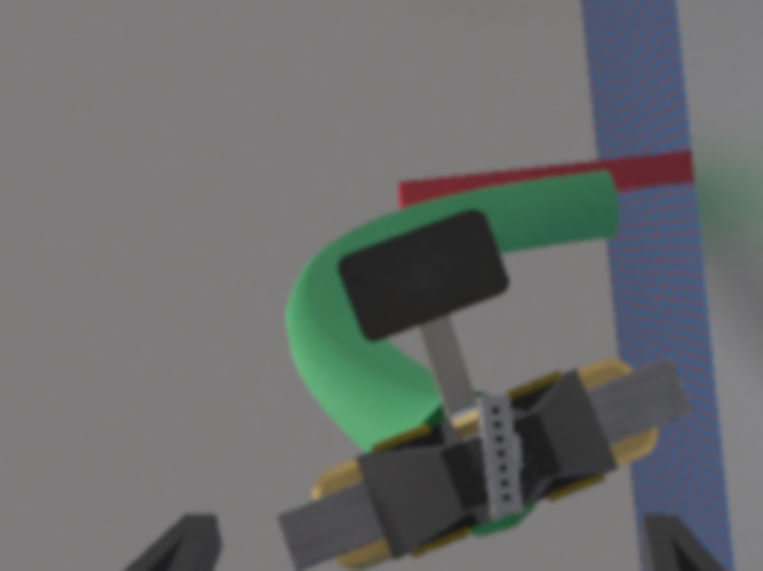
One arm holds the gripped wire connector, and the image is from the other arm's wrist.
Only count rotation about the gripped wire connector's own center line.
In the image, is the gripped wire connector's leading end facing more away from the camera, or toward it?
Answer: toward

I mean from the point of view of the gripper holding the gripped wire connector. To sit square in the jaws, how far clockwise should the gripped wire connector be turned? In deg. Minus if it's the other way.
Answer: 15

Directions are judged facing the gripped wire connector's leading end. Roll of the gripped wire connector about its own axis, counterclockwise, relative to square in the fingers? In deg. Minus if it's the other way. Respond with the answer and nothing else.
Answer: -15

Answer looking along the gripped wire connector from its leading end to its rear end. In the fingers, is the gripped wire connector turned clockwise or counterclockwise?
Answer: clockwise

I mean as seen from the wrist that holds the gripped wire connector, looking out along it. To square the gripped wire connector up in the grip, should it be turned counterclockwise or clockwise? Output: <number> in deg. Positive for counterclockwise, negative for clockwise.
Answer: -15
